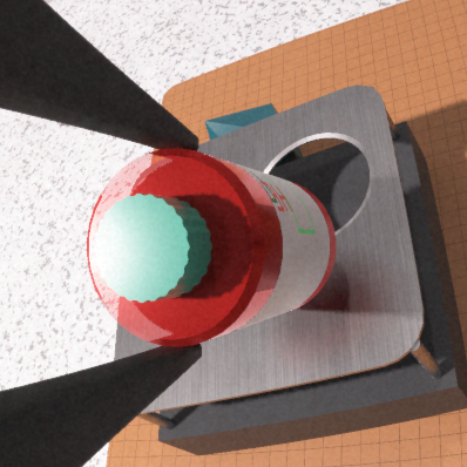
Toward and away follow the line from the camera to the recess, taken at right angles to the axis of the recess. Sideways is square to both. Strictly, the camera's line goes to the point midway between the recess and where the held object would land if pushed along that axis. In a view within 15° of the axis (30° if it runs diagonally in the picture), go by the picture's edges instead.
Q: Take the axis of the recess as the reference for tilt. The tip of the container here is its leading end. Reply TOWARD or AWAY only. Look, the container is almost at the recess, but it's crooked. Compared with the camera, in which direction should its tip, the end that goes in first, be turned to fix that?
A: TOWARD

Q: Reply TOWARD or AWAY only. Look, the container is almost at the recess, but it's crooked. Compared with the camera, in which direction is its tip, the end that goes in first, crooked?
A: AWAY

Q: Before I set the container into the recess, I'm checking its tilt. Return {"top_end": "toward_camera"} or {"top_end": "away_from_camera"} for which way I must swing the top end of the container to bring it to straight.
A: {"top_end": "away_from_camera"}

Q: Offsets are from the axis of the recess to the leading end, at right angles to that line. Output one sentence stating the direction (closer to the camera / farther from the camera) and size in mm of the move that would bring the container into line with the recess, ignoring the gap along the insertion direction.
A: Move it 27.9 mm farther from the camera.

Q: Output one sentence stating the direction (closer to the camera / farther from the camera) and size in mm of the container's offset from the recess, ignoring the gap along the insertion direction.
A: The container is 27.9 mm closer to the camera.

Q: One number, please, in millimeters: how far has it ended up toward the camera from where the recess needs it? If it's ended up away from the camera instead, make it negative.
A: +27.9 mm

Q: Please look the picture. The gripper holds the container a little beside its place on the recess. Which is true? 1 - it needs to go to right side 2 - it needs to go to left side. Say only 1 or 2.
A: 1
